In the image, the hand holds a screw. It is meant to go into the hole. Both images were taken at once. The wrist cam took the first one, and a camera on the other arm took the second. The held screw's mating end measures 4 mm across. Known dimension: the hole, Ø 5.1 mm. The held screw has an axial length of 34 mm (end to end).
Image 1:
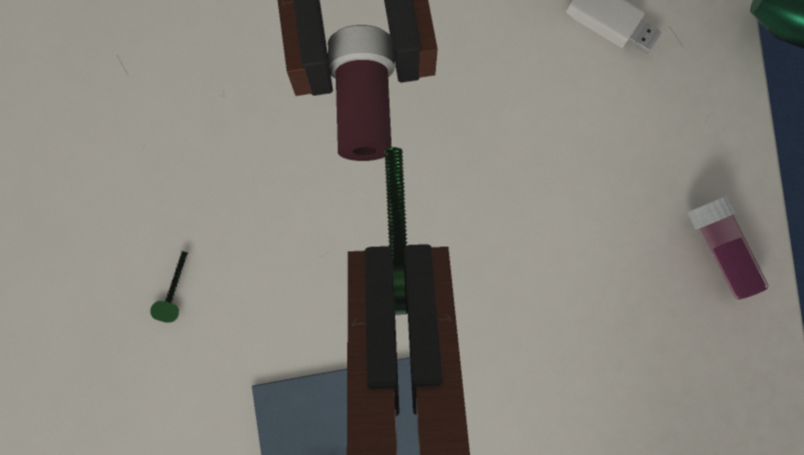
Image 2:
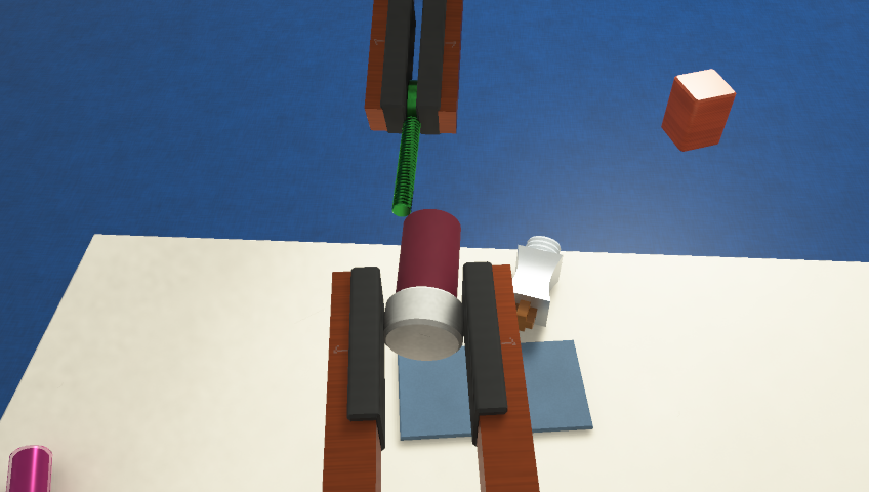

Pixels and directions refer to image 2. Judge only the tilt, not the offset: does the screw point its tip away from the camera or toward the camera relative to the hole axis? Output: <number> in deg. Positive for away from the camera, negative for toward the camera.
0

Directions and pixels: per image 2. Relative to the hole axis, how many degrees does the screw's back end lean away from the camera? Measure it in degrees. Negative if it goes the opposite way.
0

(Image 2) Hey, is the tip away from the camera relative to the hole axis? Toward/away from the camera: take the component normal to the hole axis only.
No
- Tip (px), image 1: (393, 150)
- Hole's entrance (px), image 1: (364, 151)
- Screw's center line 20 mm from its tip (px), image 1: (397, 243)
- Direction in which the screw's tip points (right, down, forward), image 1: [-0.05, -0.97, 0.25]
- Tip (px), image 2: (401, 211)
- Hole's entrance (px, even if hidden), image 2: (432, 227)
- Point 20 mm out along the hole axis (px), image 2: (438, 155)
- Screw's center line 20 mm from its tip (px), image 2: (410, 139)
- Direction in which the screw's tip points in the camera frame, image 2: [-0.07, 0.80, -0.59]
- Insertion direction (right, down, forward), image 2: [-0.06, 0.80, -0.60]
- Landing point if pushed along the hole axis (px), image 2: (400, 215)
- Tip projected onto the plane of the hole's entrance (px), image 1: (393, 144)

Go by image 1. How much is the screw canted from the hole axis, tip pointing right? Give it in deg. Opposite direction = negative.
0
